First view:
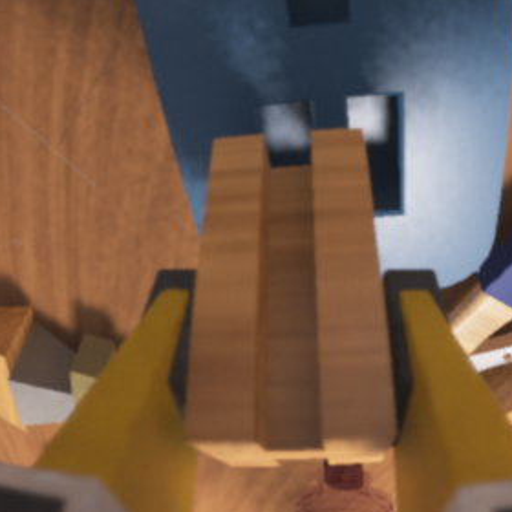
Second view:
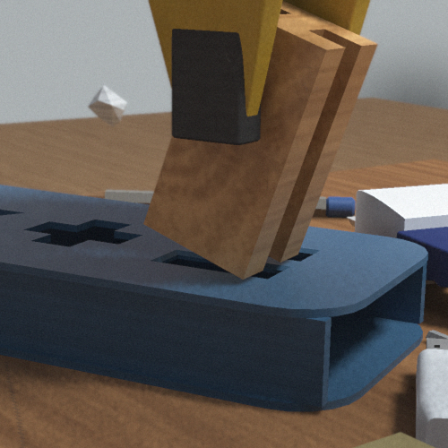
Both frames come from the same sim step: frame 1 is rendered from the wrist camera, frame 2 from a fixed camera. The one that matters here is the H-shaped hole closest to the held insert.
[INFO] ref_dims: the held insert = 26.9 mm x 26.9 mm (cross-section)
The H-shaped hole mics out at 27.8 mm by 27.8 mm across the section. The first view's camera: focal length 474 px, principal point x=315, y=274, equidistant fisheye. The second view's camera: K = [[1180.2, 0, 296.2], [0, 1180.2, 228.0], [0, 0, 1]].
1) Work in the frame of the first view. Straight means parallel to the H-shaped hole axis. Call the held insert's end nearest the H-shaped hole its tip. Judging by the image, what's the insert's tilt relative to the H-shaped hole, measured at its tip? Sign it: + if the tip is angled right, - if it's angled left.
-2°
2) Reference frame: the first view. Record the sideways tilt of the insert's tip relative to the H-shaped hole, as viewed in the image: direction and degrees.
Left, 2°
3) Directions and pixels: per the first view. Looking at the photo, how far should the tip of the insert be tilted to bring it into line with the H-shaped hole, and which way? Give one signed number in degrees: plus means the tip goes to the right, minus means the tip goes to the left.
2°
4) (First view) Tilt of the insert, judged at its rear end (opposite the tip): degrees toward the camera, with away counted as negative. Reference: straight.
-19°
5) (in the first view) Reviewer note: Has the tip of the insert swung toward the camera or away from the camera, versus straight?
The tip has swung 19° toward the camera.
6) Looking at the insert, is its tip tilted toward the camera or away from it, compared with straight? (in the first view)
toward
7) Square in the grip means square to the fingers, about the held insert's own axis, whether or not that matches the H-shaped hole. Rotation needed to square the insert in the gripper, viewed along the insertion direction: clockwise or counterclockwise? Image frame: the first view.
Clockwise
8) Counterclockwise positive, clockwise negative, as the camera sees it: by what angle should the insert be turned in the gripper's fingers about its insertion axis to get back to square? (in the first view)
-3°
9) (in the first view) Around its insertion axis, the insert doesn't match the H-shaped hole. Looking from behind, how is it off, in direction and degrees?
Clockwise by 2°
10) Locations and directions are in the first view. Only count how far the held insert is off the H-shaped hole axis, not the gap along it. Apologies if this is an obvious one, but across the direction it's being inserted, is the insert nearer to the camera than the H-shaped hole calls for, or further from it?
further
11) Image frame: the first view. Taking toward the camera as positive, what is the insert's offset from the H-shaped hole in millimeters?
-1 mm
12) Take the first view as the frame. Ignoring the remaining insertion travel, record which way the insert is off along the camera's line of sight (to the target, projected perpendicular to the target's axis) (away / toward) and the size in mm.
Away, 1 mm
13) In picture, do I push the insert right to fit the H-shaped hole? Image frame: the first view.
Yes
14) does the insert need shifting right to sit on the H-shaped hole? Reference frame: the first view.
yes
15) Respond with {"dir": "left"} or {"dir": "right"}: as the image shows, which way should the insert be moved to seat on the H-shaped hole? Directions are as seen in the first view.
{"dir": "right"}
